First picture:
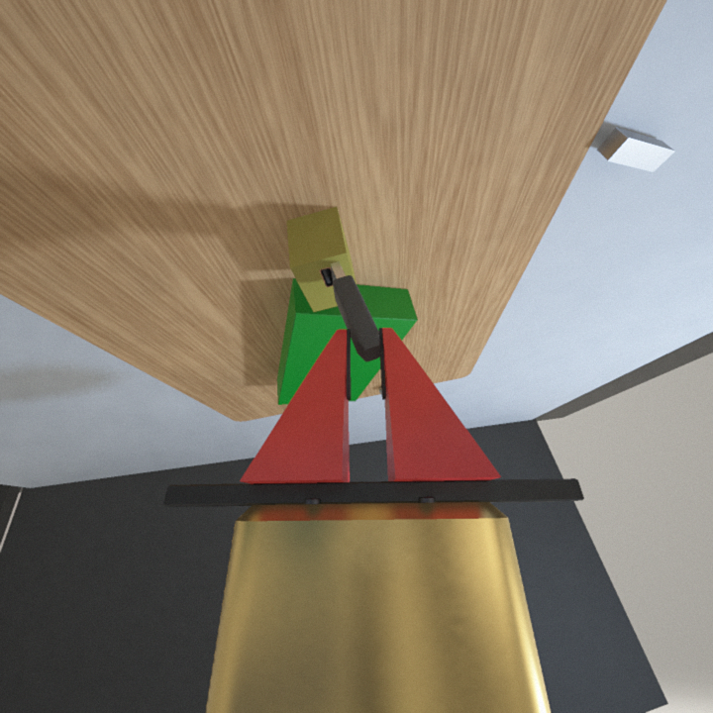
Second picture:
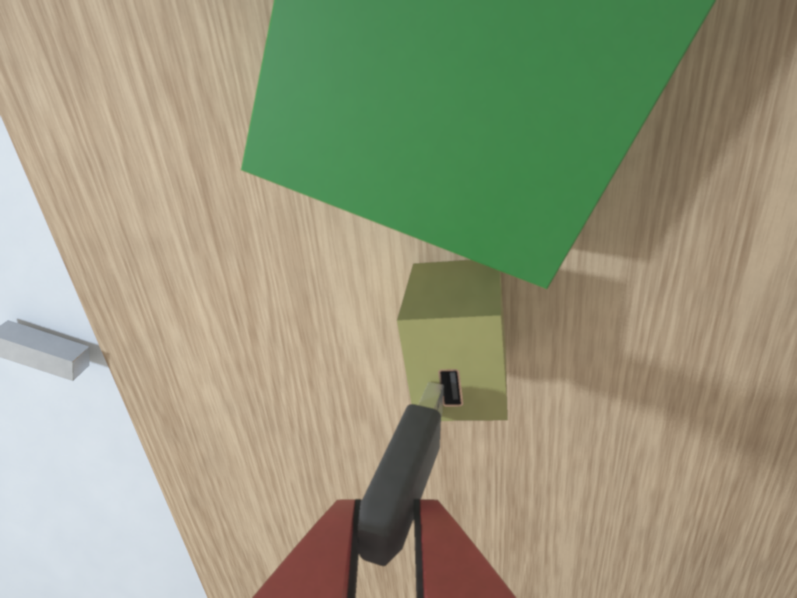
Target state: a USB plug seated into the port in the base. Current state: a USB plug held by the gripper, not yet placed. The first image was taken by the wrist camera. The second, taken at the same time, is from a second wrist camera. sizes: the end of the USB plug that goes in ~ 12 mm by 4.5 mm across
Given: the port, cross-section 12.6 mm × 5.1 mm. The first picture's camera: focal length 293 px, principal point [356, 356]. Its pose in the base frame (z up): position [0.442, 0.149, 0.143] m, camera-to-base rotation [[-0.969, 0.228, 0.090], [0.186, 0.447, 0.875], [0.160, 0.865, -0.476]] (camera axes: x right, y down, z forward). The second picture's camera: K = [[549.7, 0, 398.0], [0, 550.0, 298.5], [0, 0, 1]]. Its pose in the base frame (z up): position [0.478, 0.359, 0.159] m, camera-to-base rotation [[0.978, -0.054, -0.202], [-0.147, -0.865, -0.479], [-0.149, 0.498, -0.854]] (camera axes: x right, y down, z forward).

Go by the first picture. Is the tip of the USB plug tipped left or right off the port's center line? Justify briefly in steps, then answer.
Tip at [335, 271]
50 mm back along its center line: [372, 352]
If it were straight, that would be at [351, 359]
The difference has a component of 21.7 px right
At about 2.41 px/mm, that's 21.7 / 2.41 = 9.0 mm
Its back end leans asin(9.0 / 50) = 10° that way, so its tip points left
Answer: left

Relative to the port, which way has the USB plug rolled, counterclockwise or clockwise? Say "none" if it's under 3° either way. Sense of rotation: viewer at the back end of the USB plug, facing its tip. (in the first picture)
clockwise

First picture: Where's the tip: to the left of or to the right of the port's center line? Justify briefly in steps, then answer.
Tip at [335, 271], port at [328, 277]
Gap along the axis ≈ 0.6 mm
Pushed straight in, it lands at [335, 270]
Its miss has a component of 8.4 px right
Scale that way ≈ 1.99 px/mm
Offset = 8.4 / 1.99 = 4.2 mm
Answer: right

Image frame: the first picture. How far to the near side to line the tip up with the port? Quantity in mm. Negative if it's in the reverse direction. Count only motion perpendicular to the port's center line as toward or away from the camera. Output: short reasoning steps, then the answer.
The first picture: tip at [335, 271], port at [328, 277]
The second picture: tip at [435, 398], port at [450, 388]
Let g be the gap along the axis, d the offset away from the first picture's camera, and s the offset to the right in the first picture
s ≈ 4.2 mm
In the first picture it looks -2.4 mm out along the axis: 0.72 g + 0.7 d - 0.01 s = -2.4
In the second picture it looks 3.6 mm out along the axis: 0.63 g - 0.77 d + 0.03 s = 3.6
Solving: g = 0.6 mm, d = -4.0 mm
Answer: -4.0
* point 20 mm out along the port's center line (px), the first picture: [333, 308]
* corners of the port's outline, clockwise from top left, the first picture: [319, 270], [329, 267], [336, 284], [326, 287]
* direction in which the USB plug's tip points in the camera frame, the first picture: [-0.33, -0.81, 0.48]
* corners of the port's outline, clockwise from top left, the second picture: [439, 370], [457, 370], [461, 404], [444, 405]
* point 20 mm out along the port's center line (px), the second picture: [445, 437]
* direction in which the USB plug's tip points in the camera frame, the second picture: [0.32, -0.49, 0.81]
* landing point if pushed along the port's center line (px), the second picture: [435, 397]

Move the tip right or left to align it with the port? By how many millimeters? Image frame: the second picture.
right, 4.0 mm

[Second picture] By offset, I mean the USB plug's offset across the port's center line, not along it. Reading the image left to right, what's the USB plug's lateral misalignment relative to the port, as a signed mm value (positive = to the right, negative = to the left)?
-4.0 mm

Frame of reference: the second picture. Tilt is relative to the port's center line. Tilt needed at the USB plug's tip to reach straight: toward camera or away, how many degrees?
Away, 2°
